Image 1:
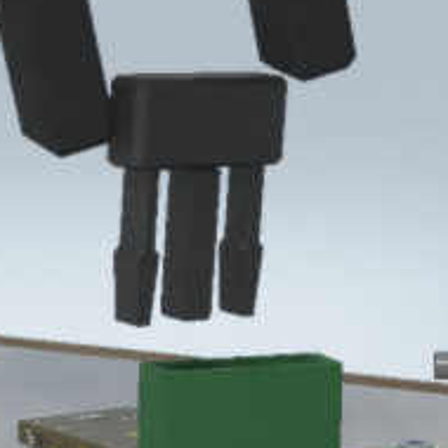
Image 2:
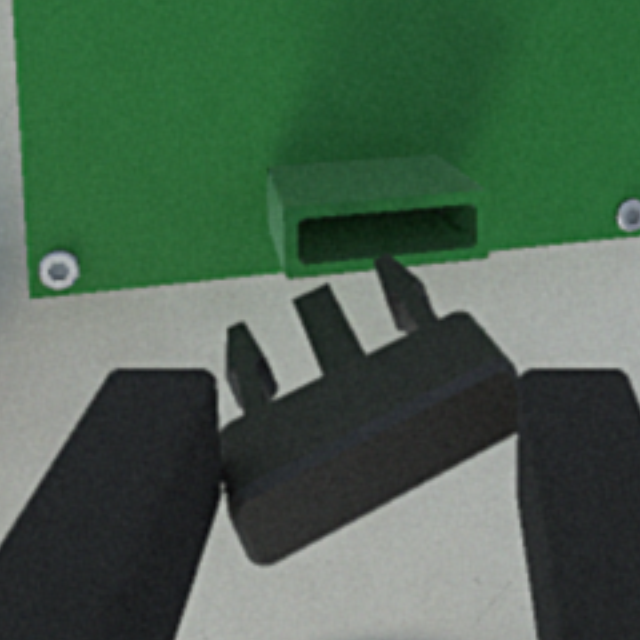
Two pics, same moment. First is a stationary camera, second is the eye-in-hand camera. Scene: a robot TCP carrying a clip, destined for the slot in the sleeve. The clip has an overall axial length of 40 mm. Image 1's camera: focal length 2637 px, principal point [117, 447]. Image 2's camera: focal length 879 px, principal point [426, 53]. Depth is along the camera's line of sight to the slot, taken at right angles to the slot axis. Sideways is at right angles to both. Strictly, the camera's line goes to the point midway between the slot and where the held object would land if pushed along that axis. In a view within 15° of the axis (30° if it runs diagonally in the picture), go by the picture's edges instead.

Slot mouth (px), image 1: [240, 362]
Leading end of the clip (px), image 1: [185, 318]
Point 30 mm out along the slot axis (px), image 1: [244, 186]
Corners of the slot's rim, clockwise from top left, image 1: [152, 363], [310, 354], [328, 361], [168, 371]
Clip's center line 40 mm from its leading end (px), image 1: [201, 75]
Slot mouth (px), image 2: [390, 233]
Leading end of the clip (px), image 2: [317, 308]
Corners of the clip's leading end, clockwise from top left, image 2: [225, 328], [389, 252], [403, 289], [241, 367]
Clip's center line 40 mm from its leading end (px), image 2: [388, 464]
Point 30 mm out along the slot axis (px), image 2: [443, 300]
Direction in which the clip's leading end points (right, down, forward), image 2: [-0.30, -0.12, 0.95]
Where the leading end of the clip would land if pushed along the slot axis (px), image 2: [308, 286]
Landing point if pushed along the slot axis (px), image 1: [184, 374]

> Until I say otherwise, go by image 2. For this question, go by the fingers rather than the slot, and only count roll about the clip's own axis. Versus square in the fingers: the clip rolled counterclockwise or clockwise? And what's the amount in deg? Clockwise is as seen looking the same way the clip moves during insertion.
Counterclockwise, 20 degrees

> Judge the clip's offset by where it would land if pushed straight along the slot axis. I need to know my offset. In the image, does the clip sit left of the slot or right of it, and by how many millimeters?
Left of it, 15.0 mm

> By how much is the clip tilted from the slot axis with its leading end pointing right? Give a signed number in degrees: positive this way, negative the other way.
-1

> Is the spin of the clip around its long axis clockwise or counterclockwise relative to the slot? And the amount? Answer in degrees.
Counterclockwise, 19 degrees

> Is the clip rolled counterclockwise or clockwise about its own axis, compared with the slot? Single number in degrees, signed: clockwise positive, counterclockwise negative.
-19

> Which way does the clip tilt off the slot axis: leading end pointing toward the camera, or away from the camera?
Toward

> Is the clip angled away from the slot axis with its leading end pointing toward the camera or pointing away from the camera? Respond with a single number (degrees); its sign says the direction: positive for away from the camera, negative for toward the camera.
-3

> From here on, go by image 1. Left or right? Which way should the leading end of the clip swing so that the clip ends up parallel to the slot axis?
Right

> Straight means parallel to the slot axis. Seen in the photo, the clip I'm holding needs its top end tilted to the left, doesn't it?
Yes
